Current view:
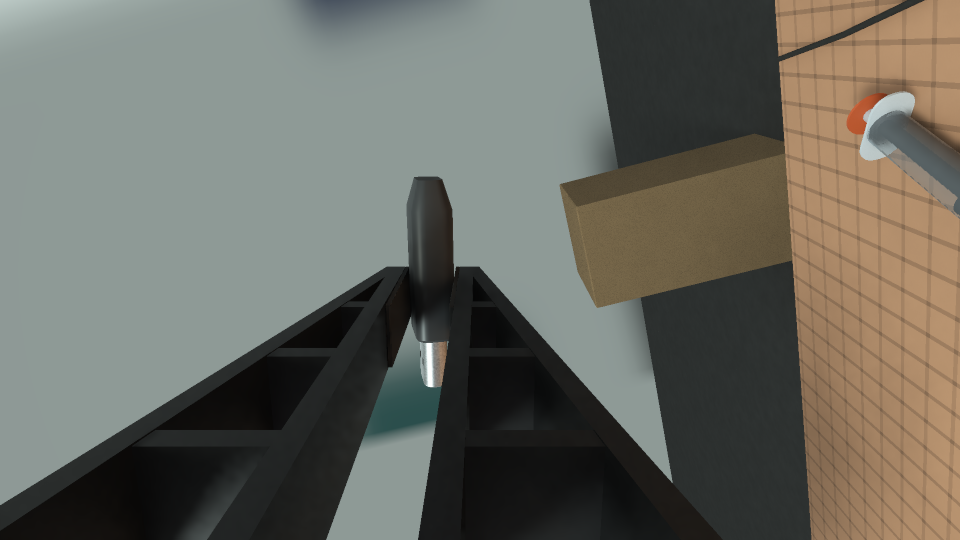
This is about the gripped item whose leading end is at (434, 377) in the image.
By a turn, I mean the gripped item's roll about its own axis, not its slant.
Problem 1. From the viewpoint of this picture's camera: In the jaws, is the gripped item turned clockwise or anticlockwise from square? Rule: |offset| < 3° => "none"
Anticlockwise
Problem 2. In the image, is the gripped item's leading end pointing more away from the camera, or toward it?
Away
